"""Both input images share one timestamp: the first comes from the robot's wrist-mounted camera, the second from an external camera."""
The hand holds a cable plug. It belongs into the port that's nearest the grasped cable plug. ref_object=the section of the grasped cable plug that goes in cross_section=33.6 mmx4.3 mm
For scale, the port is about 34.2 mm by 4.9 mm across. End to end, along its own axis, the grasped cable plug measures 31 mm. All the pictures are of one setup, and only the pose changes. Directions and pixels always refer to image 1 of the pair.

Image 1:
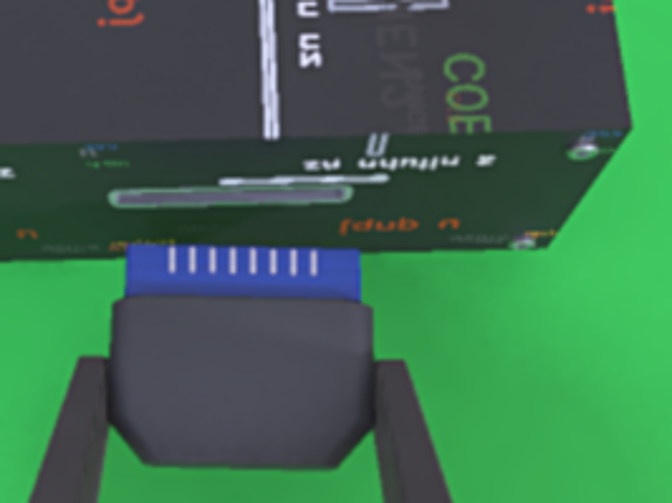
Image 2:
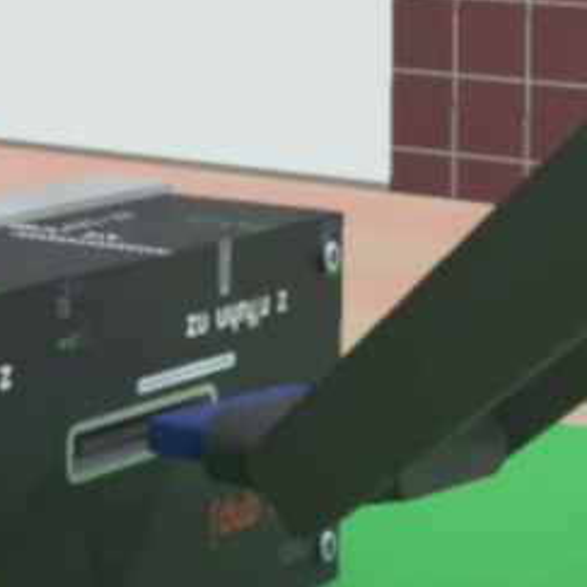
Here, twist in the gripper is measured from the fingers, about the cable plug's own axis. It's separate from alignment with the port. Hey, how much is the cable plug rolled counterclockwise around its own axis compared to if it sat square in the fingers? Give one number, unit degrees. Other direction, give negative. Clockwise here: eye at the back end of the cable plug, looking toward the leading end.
-1
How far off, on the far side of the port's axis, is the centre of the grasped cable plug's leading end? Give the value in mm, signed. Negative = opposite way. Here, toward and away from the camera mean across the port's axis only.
-2.9
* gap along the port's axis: 9.7 mm

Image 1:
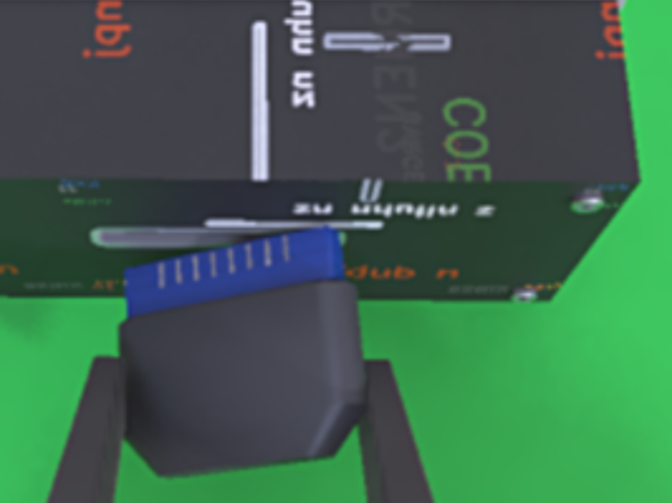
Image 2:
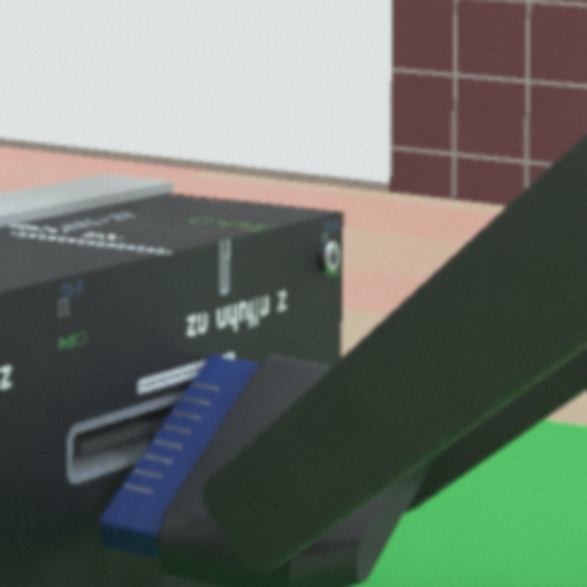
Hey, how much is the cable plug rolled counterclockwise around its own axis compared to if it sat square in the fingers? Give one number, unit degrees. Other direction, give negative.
28
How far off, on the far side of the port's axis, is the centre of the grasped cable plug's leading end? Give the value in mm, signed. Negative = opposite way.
2.0
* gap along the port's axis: 1.2 mm

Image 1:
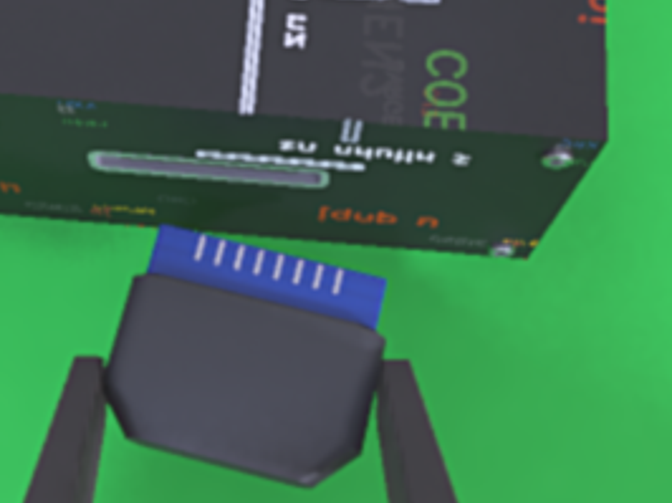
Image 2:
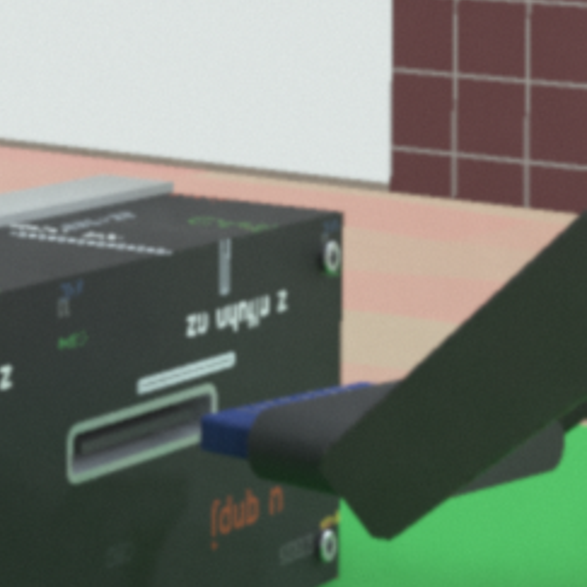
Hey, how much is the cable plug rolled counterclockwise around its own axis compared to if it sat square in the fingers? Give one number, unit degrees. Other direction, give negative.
0
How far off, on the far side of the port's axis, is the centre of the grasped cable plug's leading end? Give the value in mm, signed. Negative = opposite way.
-2.6
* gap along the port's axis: 13.4 mm

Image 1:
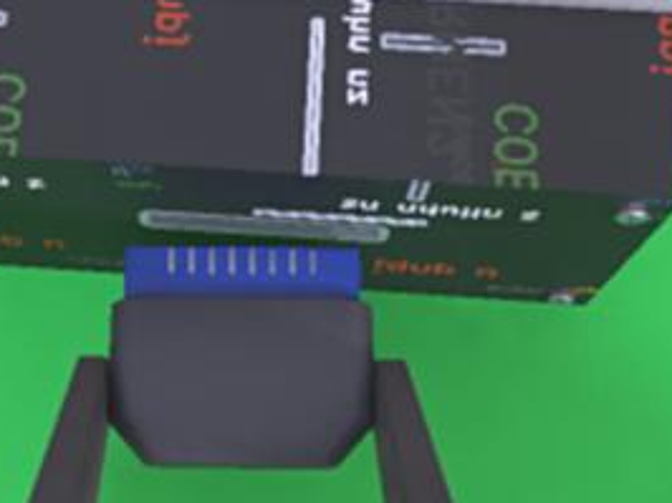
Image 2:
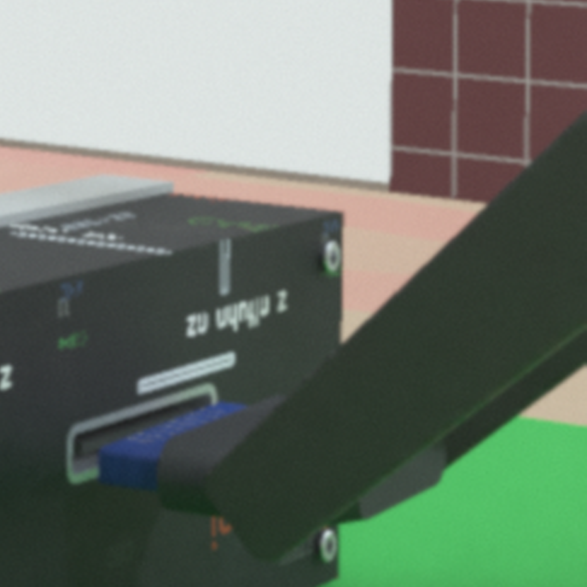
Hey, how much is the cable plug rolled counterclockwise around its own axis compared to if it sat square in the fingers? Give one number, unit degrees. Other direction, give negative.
0
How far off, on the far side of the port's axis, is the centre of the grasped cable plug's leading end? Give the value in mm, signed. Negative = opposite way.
0.2
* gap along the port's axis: 4.0 mm
